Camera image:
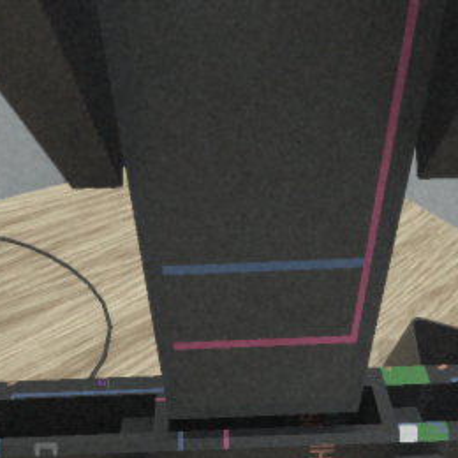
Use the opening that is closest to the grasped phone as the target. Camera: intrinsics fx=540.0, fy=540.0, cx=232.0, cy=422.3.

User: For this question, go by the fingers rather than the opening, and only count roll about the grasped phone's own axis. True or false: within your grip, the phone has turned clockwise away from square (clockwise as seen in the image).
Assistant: False

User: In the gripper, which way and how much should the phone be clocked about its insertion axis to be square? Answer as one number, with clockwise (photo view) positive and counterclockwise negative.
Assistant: 2°

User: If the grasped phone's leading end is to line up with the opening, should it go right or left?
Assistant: Right

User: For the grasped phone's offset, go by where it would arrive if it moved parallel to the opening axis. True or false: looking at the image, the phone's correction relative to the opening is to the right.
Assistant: True

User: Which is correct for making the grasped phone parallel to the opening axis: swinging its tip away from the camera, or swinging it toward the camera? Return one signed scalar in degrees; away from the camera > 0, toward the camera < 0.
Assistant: 0

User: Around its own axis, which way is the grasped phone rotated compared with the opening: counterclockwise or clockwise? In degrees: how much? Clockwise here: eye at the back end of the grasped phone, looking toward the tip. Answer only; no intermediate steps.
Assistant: 0°

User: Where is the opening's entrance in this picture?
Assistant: x=272, y=408

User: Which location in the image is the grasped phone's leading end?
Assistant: x=262, y=406

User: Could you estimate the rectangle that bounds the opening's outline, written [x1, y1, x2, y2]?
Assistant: [167, 385, 382, 432]

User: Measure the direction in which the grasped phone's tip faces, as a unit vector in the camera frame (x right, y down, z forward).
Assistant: [0.03, 0.66, 0.75]

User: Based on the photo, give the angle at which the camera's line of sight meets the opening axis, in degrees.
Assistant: 43

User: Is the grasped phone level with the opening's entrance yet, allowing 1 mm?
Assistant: Yes

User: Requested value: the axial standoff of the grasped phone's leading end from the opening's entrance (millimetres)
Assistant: 0

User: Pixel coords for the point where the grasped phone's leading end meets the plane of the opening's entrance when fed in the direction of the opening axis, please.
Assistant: x=262, y=407

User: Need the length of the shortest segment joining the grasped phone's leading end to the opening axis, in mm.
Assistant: 3
